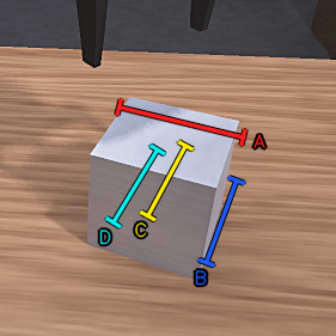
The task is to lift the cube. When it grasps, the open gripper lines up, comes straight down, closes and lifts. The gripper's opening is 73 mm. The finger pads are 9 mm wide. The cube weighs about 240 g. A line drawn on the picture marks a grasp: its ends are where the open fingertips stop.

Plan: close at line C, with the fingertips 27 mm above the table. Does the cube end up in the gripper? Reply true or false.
false
